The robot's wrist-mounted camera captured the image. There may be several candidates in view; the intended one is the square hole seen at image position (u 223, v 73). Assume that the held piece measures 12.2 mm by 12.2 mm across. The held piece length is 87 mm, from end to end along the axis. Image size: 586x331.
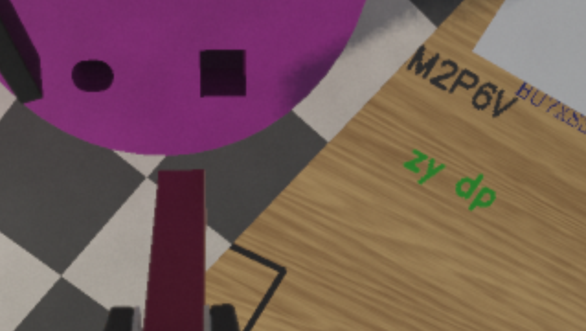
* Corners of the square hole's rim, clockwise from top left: [199, 50], [246, 49], [246, 96], [200, 97]
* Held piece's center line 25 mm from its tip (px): [180, 234]
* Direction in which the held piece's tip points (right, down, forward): [-0.01, -0.57, 0.82]
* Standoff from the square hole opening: 0.0252 m
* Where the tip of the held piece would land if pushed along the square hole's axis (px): [183, 157]
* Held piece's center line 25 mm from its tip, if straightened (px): [181, 230]
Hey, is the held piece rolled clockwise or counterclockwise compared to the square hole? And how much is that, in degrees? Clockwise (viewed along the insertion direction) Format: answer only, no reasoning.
0°
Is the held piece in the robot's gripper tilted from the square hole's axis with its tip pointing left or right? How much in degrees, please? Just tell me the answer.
1° right
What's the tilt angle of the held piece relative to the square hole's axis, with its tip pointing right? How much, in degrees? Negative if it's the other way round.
1
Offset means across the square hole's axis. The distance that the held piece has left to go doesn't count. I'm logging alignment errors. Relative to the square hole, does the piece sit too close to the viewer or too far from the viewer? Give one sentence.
It sits too far from the viewer.
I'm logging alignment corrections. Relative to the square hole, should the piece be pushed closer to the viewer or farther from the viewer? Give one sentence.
It should be pushed closer to the viewer.
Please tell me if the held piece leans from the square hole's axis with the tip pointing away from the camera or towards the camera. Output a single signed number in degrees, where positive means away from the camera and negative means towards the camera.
-2
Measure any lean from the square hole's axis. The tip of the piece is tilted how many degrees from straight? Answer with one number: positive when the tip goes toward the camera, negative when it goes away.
+2°
